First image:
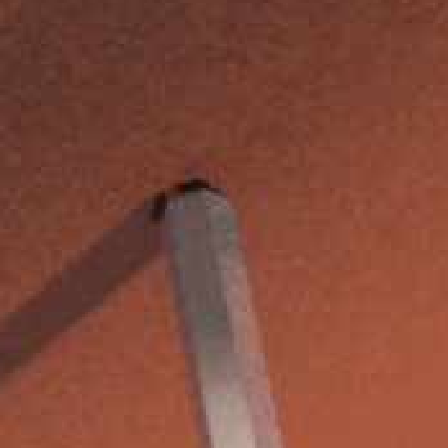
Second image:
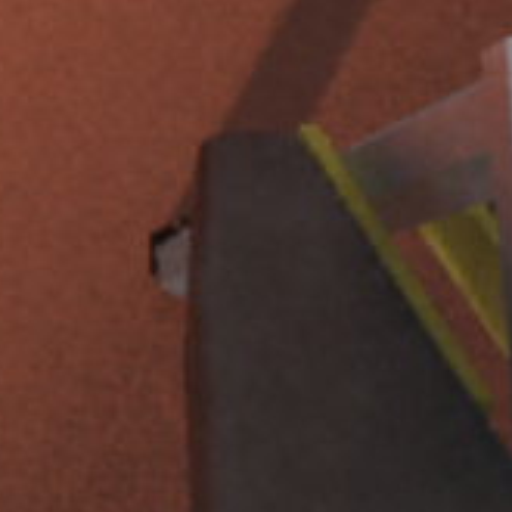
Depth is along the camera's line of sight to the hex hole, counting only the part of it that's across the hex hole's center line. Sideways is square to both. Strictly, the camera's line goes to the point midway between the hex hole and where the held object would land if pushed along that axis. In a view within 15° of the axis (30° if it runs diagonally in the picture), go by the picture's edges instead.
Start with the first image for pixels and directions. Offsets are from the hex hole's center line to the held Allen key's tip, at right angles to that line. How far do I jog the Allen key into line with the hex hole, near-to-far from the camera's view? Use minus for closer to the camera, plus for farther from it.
+1.0 mm
